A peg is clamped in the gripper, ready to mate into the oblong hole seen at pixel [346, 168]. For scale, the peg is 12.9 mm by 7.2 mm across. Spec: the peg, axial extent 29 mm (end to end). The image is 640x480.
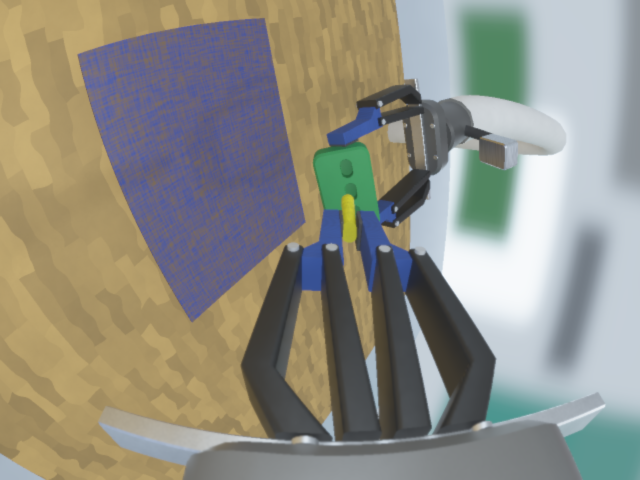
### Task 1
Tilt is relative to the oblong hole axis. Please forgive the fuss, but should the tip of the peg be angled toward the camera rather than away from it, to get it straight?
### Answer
No
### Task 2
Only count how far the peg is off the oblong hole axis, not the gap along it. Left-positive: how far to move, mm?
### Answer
-3 mm
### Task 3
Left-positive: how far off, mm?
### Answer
3 mm
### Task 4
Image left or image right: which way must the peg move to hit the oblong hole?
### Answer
Image right
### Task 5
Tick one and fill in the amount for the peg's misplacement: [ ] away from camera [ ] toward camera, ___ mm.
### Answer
Away from camera, 8 mm
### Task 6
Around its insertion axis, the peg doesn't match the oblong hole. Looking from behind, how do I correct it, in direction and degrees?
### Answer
Counter-clockwise by 9°
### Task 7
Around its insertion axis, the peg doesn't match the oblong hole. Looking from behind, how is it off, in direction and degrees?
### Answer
Clockwise by 9°
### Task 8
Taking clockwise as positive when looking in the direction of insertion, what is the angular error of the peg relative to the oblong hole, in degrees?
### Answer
9°
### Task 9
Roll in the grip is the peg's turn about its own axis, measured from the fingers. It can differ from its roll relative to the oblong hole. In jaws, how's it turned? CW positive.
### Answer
-5°
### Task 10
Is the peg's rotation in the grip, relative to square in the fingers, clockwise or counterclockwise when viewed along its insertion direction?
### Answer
Counterclockwise
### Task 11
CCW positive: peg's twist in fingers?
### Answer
+5°
